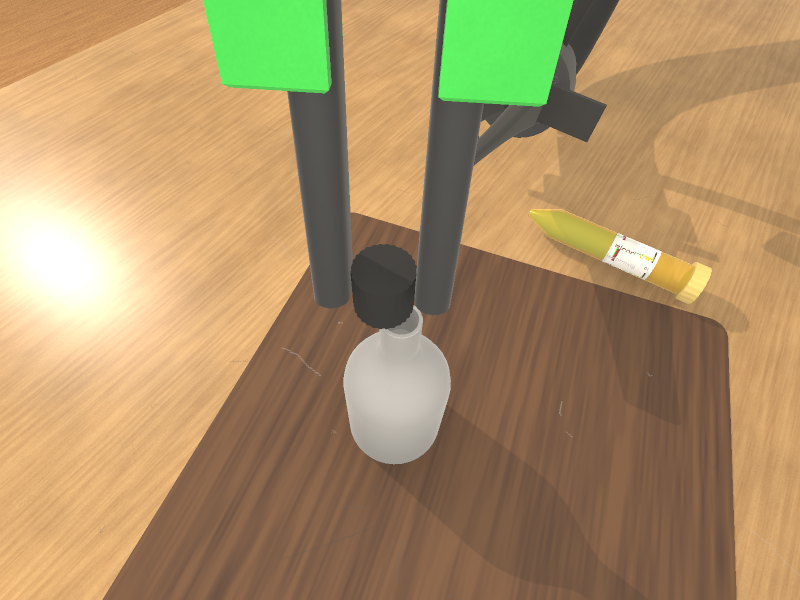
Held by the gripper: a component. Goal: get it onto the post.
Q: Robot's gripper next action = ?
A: Shift the component 6 mm to the right and 1 mm toward the viewer. Then slide it straight on.
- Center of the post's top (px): [401, 319]
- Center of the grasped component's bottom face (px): [383, 303]
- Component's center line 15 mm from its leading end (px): [383, 275]
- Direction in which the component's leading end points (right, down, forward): [-0.03, 0.56, 0.83]
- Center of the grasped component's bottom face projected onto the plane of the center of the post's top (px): [383, 315]
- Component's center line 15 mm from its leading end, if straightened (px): [383, 275]
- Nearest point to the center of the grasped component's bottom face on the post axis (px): [402, 306]
